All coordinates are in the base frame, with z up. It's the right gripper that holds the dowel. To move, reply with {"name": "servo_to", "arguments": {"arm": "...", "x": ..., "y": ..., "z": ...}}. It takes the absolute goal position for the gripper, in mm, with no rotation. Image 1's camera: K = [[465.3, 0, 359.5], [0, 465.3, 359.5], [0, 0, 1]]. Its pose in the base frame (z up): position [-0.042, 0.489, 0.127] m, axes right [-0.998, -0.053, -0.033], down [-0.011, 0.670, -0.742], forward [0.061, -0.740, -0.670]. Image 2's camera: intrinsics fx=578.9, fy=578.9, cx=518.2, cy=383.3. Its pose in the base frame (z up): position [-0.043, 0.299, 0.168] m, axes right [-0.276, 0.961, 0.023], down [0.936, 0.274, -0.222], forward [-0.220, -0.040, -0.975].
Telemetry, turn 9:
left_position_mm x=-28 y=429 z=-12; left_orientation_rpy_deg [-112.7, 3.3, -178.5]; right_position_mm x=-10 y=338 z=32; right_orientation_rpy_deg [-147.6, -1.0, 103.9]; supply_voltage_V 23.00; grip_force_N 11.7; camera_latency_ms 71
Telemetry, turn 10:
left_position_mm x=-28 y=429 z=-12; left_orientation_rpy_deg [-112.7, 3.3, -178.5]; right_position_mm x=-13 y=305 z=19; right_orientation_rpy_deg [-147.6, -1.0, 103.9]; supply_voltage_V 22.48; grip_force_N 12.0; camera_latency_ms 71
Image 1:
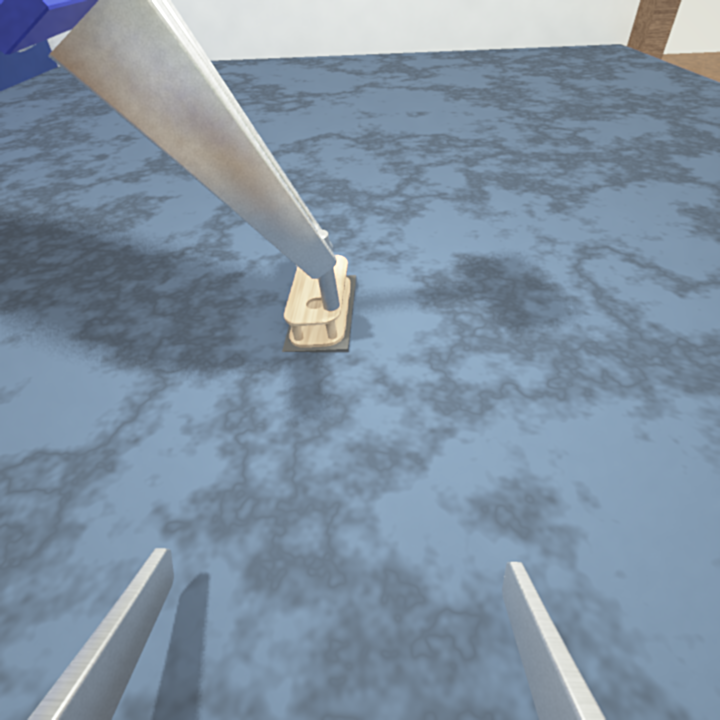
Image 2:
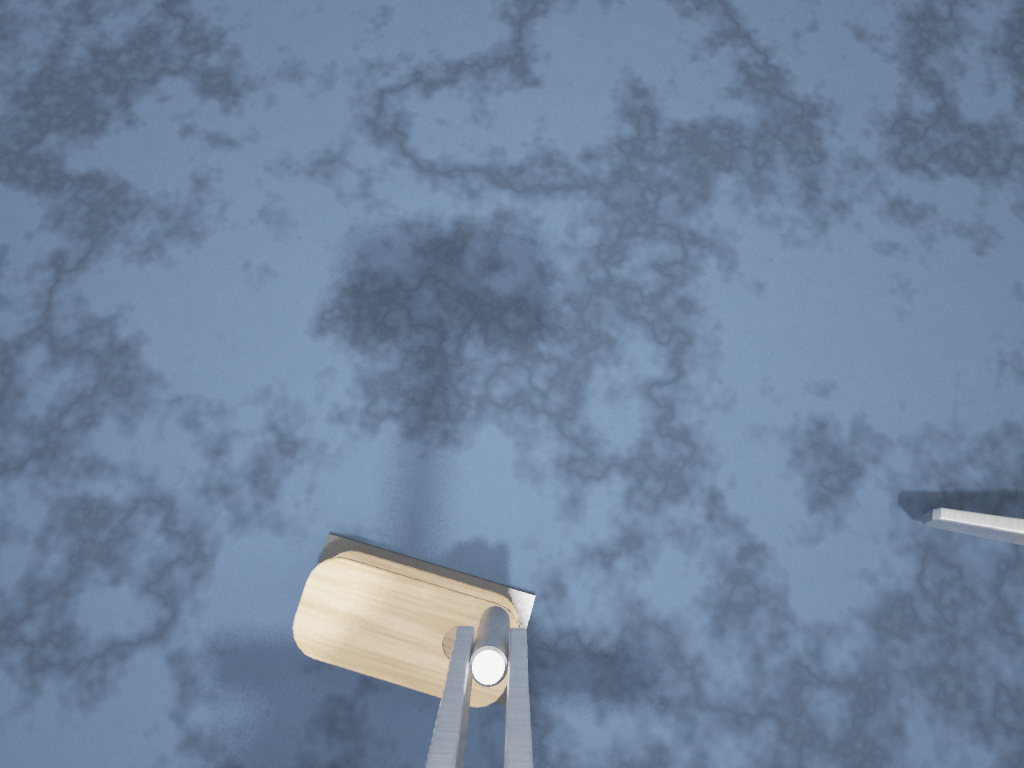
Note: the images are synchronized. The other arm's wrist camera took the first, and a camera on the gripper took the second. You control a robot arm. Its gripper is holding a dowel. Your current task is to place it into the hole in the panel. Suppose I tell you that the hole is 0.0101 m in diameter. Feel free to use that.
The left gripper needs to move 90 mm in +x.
{"name": "servo_to", "arguments": {"arm": "left", "x": 62, "y": 429, "z": -12}}
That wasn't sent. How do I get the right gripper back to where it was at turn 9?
{"name": "servo_to", "arguments": {"arm": "right", "x": -10, "y": 338, "z": 32}}
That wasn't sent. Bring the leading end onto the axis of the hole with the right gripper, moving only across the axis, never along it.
{"name": "servo_to", "arguments": {"arm": "right", "x": -4, "y": 297, "z": 18}}
